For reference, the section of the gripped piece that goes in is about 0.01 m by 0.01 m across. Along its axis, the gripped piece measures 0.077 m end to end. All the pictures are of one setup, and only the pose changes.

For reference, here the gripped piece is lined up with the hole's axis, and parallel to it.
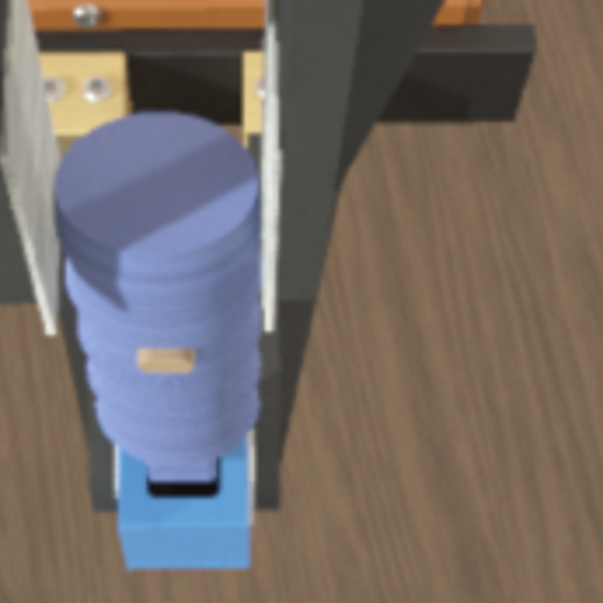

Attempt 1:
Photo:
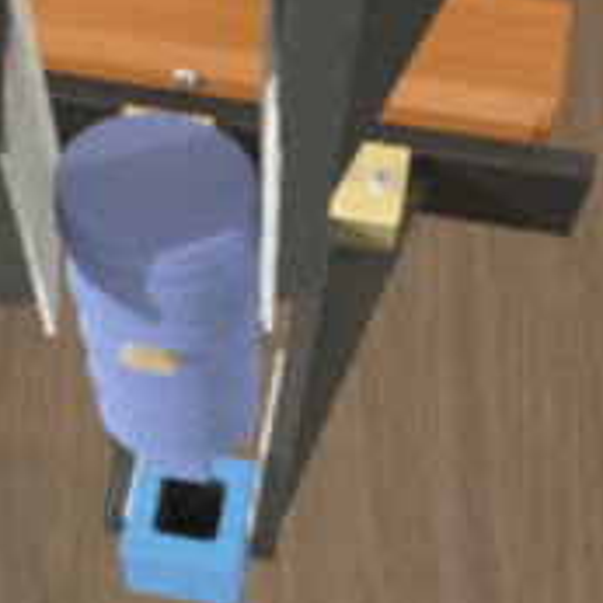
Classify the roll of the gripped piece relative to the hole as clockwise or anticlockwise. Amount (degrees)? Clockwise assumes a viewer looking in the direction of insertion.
0°
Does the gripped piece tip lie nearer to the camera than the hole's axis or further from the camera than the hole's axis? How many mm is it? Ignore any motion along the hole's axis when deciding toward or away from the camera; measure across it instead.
nearer, 0.5 mm
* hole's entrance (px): (189, 506)
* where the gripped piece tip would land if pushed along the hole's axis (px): (189, 508)

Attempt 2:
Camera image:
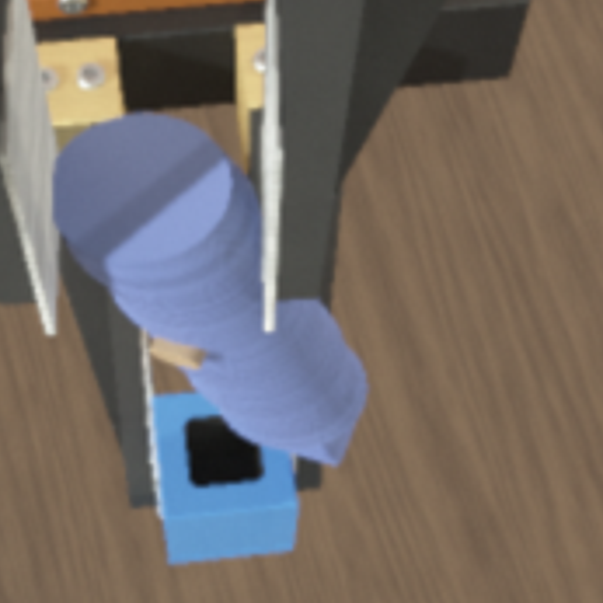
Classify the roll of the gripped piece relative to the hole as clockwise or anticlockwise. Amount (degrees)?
clockwise, 29°
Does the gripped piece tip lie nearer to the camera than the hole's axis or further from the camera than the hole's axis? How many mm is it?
further, 3.6 mm
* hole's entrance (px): (223, 449)
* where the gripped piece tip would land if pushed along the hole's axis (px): (320, 433)

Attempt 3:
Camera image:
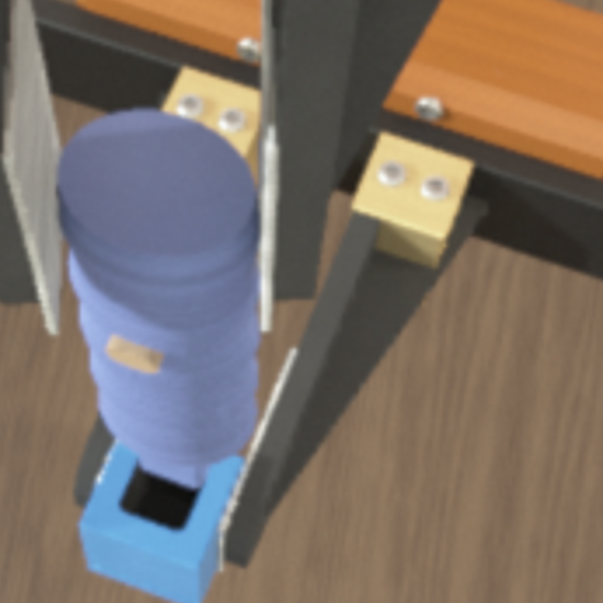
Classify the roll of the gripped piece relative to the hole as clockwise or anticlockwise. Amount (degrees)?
clockwise, 1°
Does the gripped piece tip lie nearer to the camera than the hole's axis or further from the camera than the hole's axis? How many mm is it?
further, 2.0 mm
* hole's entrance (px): (163, 490)
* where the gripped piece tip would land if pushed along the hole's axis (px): (183, 477)

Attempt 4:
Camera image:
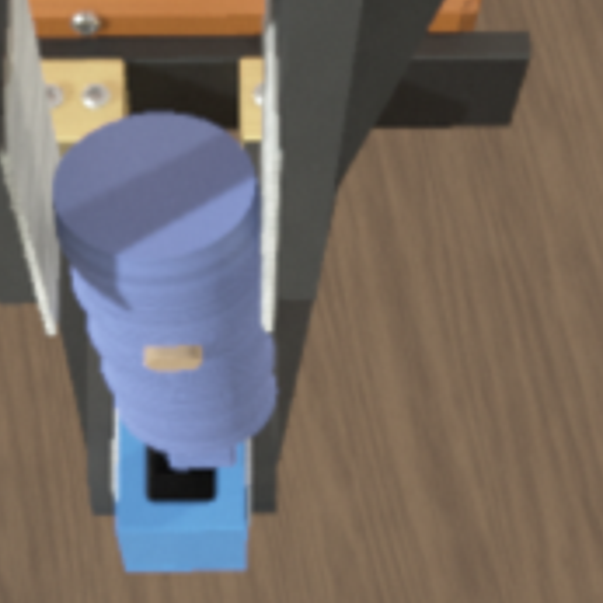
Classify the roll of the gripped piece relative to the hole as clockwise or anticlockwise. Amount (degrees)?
0°
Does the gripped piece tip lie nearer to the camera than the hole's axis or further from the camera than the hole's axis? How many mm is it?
further, 1.7 mm
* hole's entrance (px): (181, 468)
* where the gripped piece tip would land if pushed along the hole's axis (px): (205, 456)

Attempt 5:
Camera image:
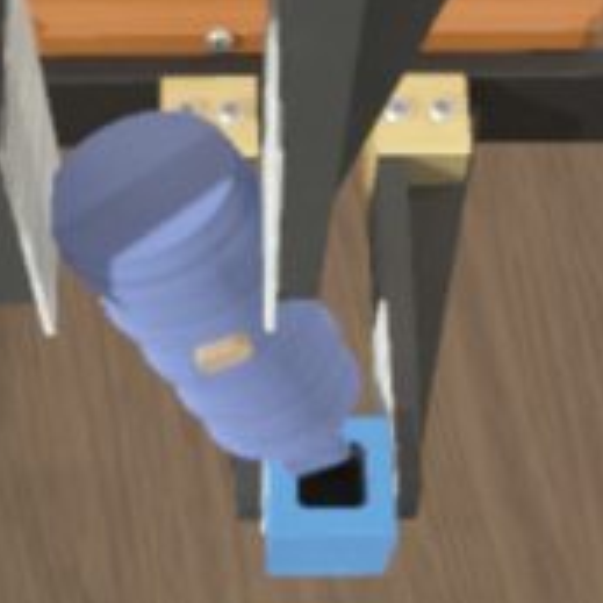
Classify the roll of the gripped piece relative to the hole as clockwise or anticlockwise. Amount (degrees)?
anticlockwise, 13°
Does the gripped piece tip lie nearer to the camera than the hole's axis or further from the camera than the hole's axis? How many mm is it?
nearer, 1.3 mm
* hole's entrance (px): (331, 474)
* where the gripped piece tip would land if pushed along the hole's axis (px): (307, 478)

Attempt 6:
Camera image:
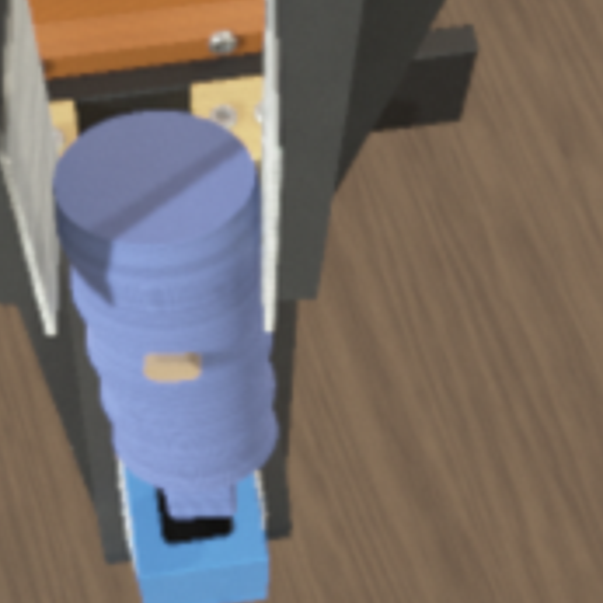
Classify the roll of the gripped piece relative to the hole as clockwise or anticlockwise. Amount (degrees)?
clockwise, 8°
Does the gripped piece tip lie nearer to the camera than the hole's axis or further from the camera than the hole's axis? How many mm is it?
further, 0.4 mm
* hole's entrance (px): (194, 506)
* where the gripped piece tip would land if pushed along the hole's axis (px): (204, 503)

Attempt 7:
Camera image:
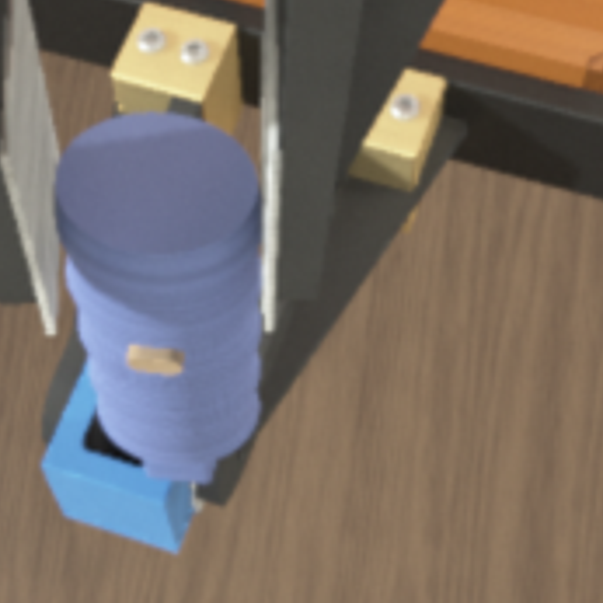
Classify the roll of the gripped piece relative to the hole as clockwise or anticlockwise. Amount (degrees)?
anticlockwise, 14°
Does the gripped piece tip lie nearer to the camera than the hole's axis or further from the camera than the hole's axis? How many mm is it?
nearer, 6.6 mm
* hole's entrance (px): (126, 426)
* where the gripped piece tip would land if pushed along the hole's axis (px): (182, 452)
